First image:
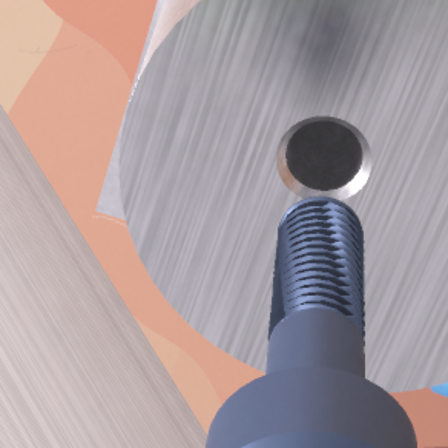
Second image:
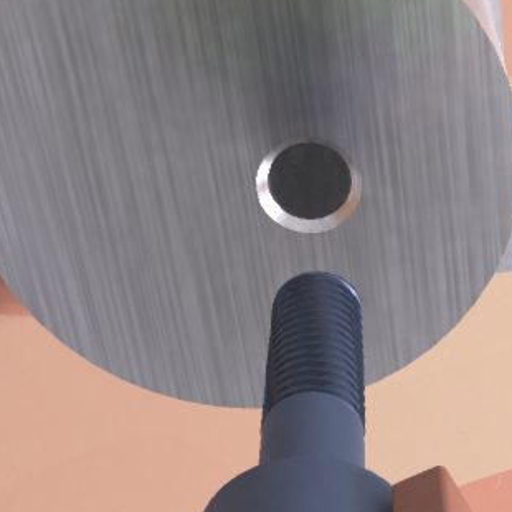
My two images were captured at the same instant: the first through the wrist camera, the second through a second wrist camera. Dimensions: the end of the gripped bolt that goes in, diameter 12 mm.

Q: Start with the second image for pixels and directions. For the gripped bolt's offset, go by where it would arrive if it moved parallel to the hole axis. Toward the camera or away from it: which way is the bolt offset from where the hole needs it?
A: Away

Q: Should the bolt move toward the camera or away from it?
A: toward

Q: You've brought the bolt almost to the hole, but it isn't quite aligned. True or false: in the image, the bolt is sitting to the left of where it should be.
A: False

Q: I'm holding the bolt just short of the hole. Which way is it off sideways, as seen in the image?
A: Right.
